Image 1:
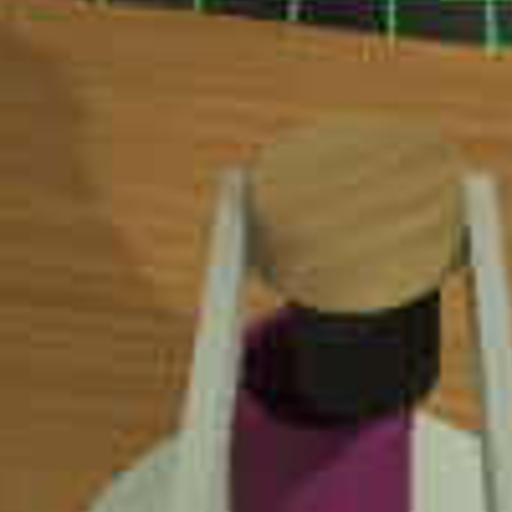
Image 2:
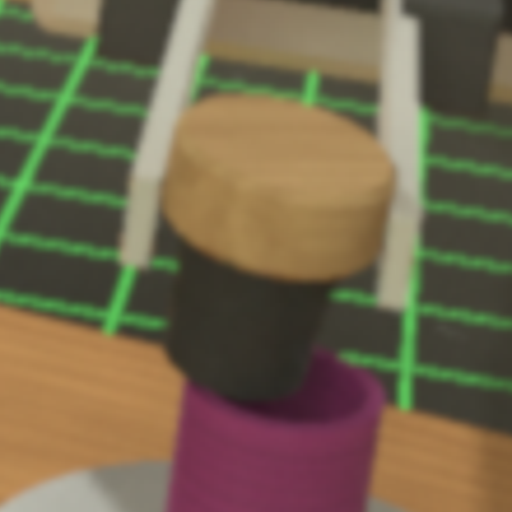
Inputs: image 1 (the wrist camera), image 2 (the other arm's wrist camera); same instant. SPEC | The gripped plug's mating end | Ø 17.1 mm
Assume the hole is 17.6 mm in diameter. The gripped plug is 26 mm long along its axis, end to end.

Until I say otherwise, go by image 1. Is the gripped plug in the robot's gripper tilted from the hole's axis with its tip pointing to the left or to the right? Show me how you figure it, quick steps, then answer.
Tip at (371, 370)
20 mm back along its center line: (357, 214)
If it were straight, that would be at (374, 221)
The difference has a component of 17.1 px to the left
At about 9.32 px/mm, that's 17.1 / 9.32 = 1.8 mm
Its upper end leans asin(1.8 / 20) = 5° that way, so its tip points to the right
Answer: Right
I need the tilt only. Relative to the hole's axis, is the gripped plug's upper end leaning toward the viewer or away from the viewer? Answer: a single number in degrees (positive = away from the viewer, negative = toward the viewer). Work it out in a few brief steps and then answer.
Tip at (371, 370)
20 mm back along its center line: (357, 214)
If it were straight, that would be at (374, 221)
The difference has a component of 7.7 px away from the viewer
At about 6.04 px/mm, that's 7.7 / 6.04 = 1.3 mm
Its upper end leans asin(1.3 / 20) = 4° that way, so its tip points toward the viewer
Answer: +4
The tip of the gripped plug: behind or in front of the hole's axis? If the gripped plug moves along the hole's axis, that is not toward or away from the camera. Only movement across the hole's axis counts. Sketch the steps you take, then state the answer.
Image 1: tip at (371, 370), hole at (320, 367)
Image 2: tip at (233, 360), hole at (284, 383)
Let g be the gap along the axis, d the offset away from image 1's camera, and s the offset to the right in image 1
s ≈ 5.7 mm
In image 1 it looks -0.4 mm out along the axis: 0.73 g + 0.69 d - 0.02 s = -0.4
In image 2 it looks 1.5 mm out along the axis: 0.9 g - 0.43 d - 0.01 s = 1.5
Solving: g = 1.0 mm, d = -1.5 mm
Answer: In front
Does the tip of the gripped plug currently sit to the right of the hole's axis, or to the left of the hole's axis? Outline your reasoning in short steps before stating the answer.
Tip at (371, 370), hole at (320, 367)
Gap along the axis ≈ 1.0 mm
Pushed straight in, it lands at (371, 377)
Its miss has a component of 50.9 px to the right
Scale that way ≈ 8.9 px/mm
Offset = 50.9 / 8.9 = 5.7 mm
Answer: Right
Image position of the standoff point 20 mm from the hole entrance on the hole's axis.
(321, 220)
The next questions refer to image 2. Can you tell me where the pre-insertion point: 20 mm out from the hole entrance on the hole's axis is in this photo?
(311, 206)
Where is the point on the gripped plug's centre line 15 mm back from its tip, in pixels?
(265, 234)
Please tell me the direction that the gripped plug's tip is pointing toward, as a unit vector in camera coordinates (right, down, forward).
[-0.22, 0.94, 0.25]
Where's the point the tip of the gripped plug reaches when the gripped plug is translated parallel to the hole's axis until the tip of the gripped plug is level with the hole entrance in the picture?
(232, 368)
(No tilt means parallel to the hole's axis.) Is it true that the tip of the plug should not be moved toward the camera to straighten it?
No
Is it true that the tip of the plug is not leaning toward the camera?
Yes
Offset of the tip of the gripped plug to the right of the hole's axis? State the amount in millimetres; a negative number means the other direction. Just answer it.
-5.7
